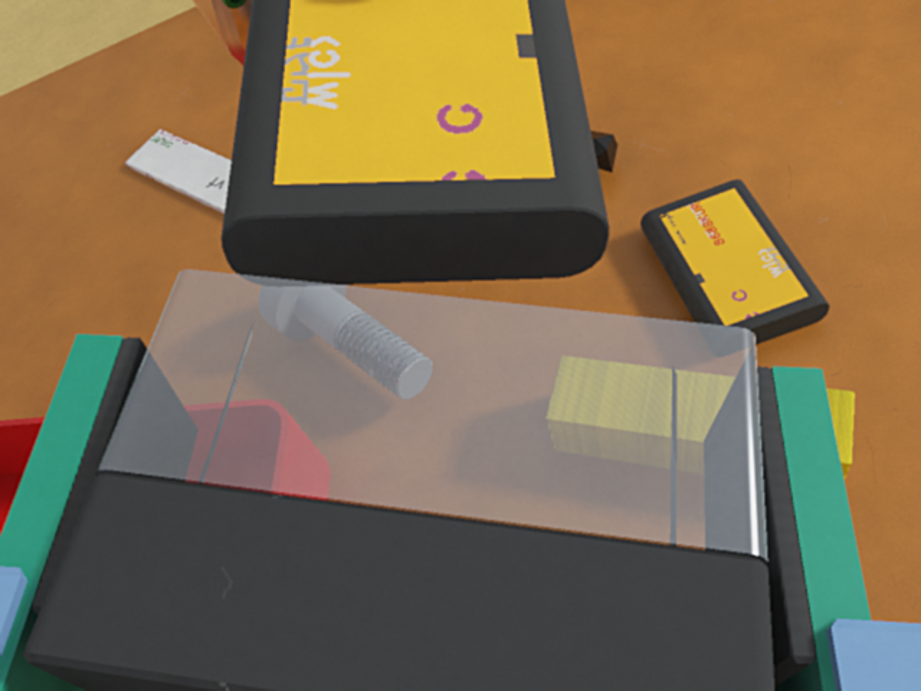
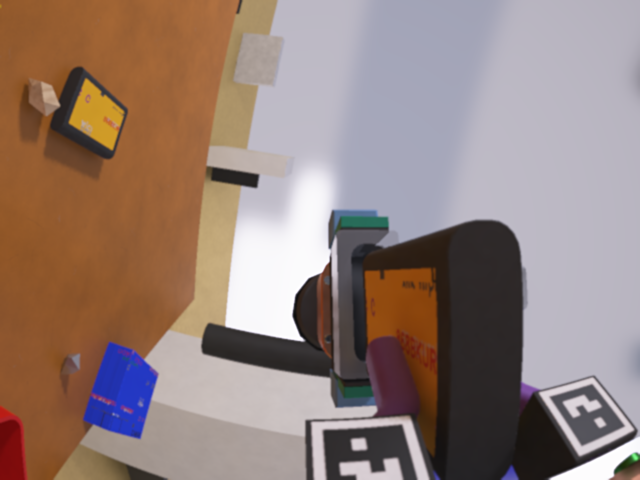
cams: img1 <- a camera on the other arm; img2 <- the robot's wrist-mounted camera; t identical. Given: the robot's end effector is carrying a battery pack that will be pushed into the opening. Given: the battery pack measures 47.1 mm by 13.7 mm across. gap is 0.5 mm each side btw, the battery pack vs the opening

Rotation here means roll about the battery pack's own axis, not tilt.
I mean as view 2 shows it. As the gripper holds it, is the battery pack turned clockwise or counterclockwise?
counterclockwise

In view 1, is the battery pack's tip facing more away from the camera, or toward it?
toward

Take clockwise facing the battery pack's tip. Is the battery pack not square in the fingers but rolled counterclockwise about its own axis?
no

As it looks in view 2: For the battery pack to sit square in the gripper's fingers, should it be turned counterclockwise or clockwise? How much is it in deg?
clockwise, 2 degrees

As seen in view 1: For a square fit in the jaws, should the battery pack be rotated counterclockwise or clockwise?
counterclockwise
